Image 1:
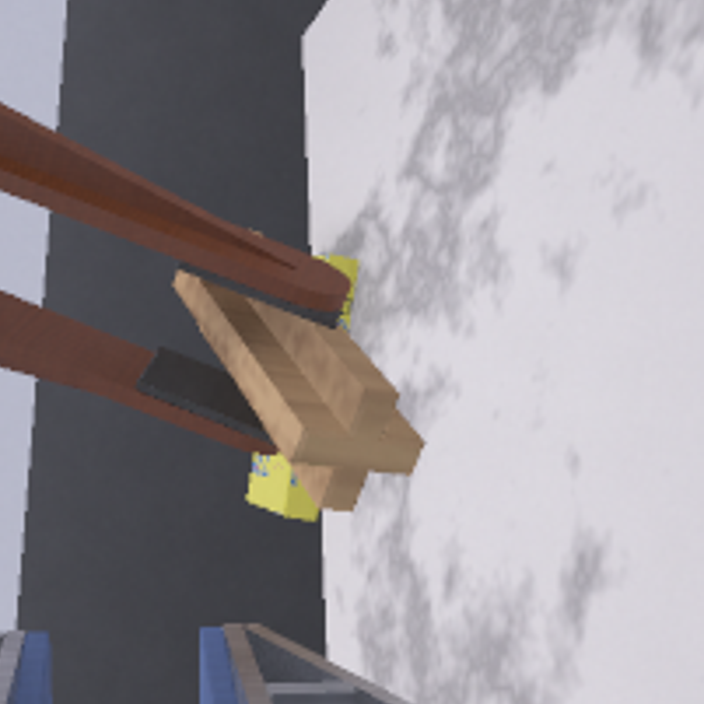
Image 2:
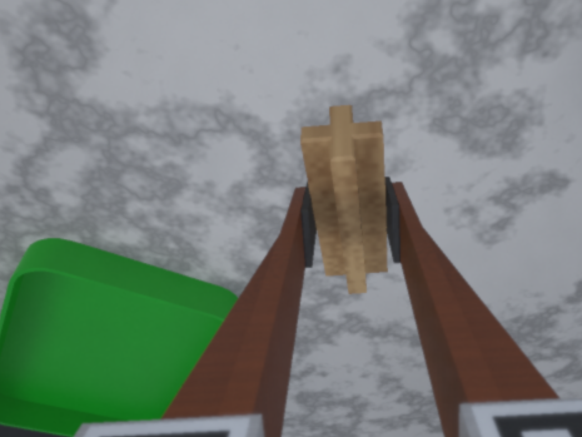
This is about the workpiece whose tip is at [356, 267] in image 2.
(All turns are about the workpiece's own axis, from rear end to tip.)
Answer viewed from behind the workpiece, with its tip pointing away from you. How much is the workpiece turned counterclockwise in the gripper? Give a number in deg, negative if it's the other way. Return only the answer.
0
